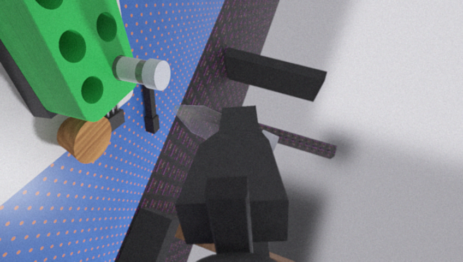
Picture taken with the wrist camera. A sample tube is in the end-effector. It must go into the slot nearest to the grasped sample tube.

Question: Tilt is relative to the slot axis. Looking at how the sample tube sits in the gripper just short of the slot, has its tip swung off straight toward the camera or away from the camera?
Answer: Its tip has swung 8.5° toward the camera.
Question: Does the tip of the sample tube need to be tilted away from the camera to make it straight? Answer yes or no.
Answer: yes
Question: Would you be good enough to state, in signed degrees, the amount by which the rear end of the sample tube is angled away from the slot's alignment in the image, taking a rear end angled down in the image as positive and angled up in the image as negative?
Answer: +12.6°
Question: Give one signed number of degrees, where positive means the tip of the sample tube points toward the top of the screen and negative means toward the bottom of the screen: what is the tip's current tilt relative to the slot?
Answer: 12.6
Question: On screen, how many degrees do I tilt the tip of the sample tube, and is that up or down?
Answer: 12.6°, down
